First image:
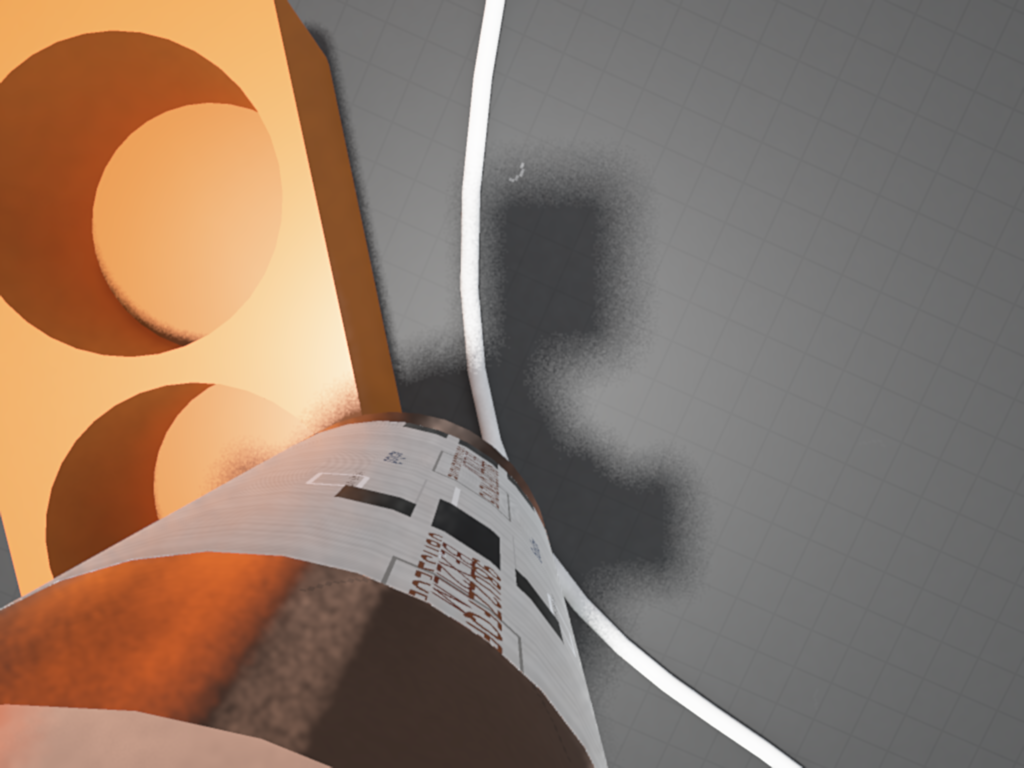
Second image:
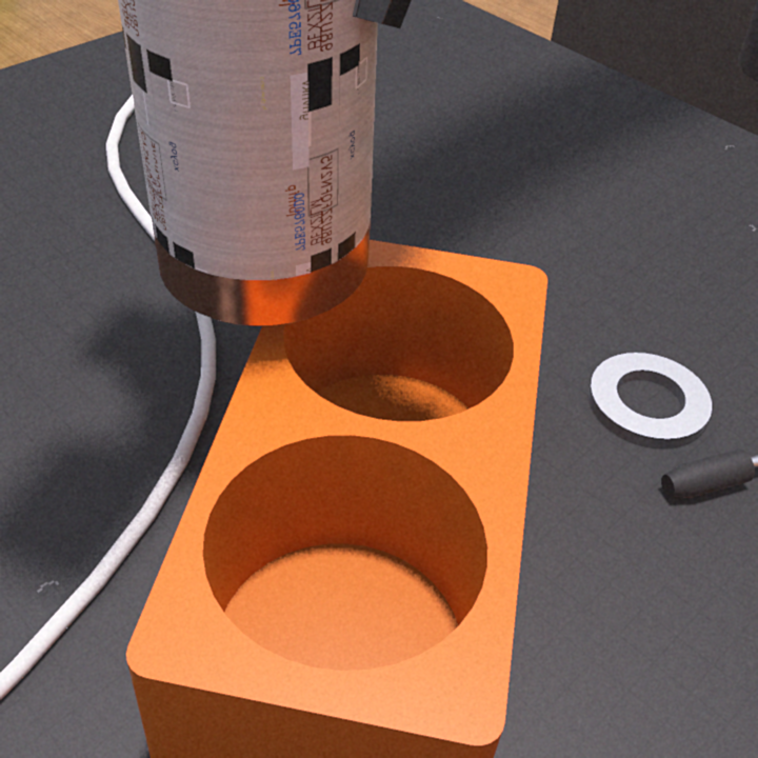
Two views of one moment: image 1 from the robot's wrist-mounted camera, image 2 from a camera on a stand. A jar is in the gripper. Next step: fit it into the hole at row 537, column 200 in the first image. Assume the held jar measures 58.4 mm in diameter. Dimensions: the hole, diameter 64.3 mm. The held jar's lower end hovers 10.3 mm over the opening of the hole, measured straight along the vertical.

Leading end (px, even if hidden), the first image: (397, 561)
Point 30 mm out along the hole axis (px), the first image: (124, 588)
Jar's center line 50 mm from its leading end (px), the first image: (344, 686)
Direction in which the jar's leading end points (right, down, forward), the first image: [-0.02, -0.07, 1.00]
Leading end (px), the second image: (264, 263)
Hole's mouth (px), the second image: (399, 337)
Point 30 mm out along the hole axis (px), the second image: (407, 250)
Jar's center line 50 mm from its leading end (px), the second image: (255, 99)
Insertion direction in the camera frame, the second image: [-0.06, 0.71, 0.70]
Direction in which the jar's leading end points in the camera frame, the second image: [-0.04, 0.72, 0.69]
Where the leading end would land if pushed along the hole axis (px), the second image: (265, 291)
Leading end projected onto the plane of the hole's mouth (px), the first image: (405, 546)
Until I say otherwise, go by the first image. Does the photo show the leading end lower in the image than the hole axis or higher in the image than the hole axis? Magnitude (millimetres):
Lower, 1.8 mm
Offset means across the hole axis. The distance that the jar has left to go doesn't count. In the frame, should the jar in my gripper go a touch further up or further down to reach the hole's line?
up
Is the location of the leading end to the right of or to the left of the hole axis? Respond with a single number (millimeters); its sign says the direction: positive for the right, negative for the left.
42.1
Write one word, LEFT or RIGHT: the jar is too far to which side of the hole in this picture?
RIGHT
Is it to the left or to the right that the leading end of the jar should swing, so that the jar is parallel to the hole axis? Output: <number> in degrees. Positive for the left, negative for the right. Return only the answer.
-1
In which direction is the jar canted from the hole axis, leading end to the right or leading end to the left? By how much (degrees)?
Left, 1 degree
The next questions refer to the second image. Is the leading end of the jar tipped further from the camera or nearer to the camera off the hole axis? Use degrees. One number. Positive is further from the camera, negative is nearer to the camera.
-1
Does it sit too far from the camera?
Yes.
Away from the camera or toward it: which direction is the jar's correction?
Toward the camera.
